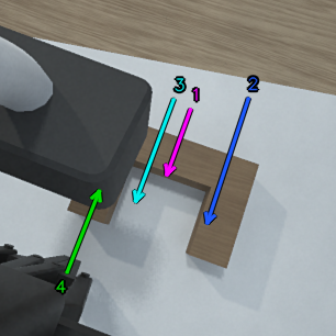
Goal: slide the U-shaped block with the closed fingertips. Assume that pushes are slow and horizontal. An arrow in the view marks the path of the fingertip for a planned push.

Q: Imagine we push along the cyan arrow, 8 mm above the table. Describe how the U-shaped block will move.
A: It slides, and turns counterclockwise by about 35° (seen from above).

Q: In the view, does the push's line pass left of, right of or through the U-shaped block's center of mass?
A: Left of it

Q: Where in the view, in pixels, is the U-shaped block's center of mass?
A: [167, 180]
